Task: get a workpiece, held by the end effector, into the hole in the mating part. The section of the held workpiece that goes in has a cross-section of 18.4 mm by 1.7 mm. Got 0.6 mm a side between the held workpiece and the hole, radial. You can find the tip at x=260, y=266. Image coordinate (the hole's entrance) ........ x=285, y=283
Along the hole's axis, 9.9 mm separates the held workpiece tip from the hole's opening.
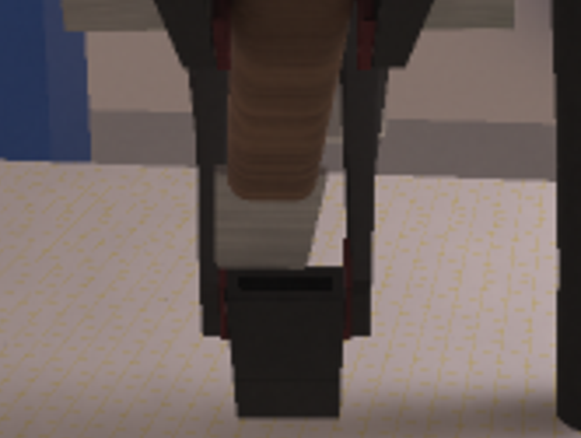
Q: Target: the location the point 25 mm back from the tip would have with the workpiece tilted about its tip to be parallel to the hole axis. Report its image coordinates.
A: x=257, y=204
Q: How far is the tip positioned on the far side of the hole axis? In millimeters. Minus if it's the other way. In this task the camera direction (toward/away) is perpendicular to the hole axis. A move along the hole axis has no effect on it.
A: -1.0
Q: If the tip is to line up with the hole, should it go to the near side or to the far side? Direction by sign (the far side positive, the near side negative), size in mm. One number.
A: 1.0
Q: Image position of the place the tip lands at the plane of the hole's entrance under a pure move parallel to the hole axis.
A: x=262, y=288
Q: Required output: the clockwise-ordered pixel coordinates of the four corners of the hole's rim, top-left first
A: x=238, y=276, x=332, y=276, x=332, y=290, x=237, y=290
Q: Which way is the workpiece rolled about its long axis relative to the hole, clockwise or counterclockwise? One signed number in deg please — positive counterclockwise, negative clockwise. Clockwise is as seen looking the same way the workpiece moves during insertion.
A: 0
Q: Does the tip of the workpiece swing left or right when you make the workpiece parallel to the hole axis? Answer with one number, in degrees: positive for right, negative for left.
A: 3
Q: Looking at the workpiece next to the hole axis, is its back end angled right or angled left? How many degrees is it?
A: 3° right
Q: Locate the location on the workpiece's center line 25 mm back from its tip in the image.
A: x=264, y=233
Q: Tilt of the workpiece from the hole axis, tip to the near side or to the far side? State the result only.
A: far side
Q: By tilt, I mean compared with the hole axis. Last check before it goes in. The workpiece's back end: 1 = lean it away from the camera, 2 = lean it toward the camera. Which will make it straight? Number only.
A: 1
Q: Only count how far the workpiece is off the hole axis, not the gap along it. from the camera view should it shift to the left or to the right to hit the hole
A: to the right
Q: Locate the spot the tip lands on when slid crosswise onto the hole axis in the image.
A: x=284, y=261
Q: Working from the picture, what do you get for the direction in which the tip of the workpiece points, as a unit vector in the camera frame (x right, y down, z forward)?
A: [-0.02, 0.39, 0.92]
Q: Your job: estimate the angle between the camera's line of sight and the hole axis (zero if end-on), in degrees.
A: 27
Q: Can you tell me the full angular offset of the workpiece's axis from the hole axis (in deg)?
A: 13
